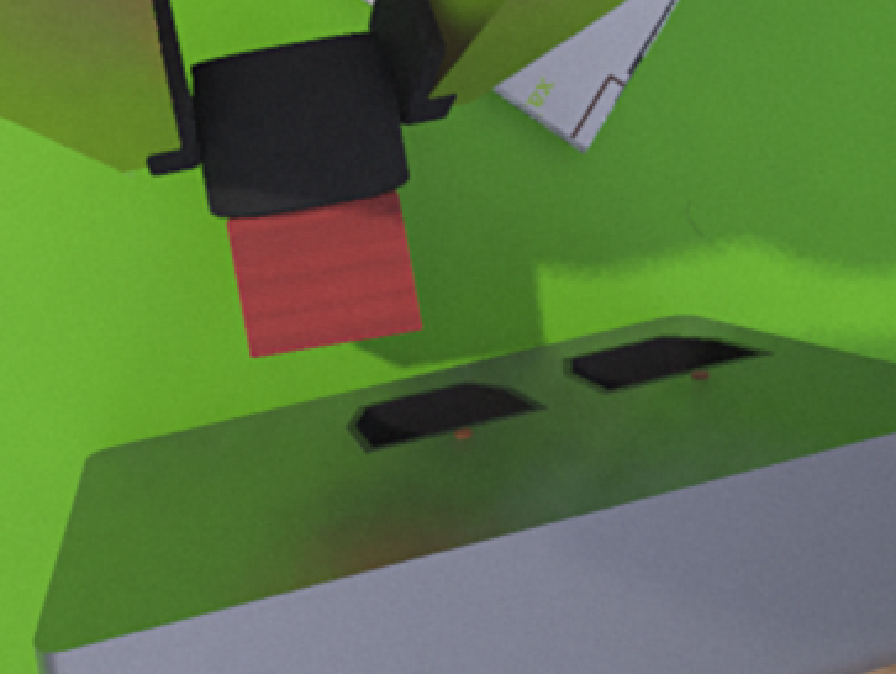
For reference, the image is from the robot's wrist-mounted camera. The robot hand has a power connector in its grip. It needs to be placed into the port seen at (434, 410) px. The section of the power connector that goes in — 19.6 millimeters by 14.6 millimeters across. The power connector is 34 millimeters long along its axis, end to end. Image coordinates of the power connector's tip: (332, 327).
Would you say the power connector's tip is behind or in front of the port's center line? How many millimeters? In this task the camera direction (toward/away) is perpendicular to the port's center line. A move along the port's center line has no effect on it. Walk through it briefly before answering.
Tip at (332, 327), port at (434, 410)
Gap along the axis ≈ 13.5 mm
Pushed straight in, it lands at (355, 438)
Its miss has a component of 13.8 px toward the viewer
Scale that way ≈ 2.7 px/mm
Offset = 13.8 / 2.7 = 5.1 mm
Answer: In front, 5.1 mm
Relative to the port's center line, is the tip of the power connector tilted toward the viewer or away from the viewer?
Away
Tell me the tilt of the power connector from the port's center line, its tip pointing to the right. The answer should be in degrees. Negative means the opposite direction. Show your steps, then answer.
Tip at (332, 327)
30 mm back along its center line: (289, 83)
If it were straight, that would be at (284, 85)
The difference has a component of 6.0 px to the right
At about 8.22 px/mm, that's 6.0 / 8.22 = 0.7 mm
Its back end leans asin(0.7 / 30) = 1° that way, so its tip points to the left
Answer: -1
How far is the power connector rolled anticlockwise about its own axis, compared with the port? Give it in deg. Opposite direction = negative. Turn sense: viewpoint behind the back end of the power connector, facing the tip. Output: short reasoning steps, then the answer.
Across its tip, its midline runs from (253, 340) to (413, 313)
Matched to the port, that would run from (253, 344) to (409, 310)
So it's rolled about 10° clockwise
Answer: -10
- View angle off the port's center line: 72 degrees
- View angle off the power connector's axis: 74 degrees
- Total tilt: 5 degrees
